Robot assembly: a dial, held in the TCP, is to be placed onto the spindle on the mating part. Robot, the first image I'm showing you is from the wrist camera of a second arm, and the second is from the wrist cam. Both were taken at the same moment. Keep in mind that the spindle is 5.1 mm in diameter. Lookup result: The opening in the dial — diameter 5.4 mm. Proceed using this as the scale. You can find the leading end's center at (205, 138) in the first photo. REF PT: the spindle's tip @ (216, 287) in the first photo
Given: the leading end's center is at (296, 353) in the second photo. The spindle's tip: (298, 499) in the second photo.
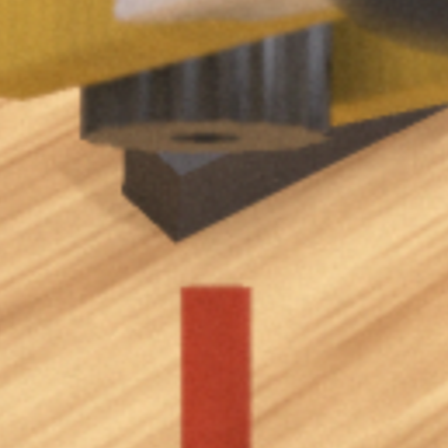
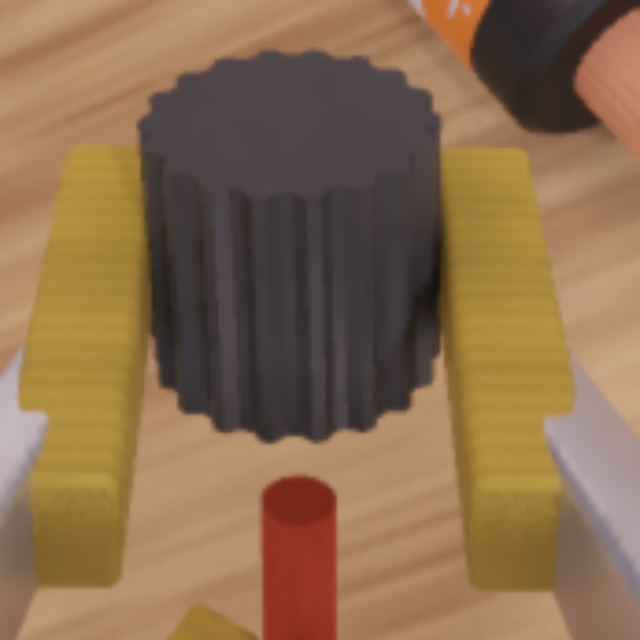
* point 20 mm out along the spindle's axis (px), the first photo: (216, 15)
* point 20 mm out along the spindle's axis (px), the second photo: (295, 247)
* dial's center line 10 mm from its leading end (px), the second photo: (292, 224)
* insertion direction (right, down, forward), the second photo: [0.01, 0.90, 0.43]
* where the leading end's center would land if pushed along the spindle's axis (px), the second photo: (298, 488)
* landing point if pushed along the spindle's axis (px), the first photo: (205, 288)
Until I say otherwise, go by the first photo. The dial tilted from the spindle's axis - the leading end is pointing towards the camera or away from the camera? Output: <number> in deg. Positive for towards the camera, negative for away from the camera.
-1
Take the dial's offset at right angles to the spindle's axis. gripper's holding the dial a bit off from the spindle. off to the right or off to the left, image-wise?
to the left
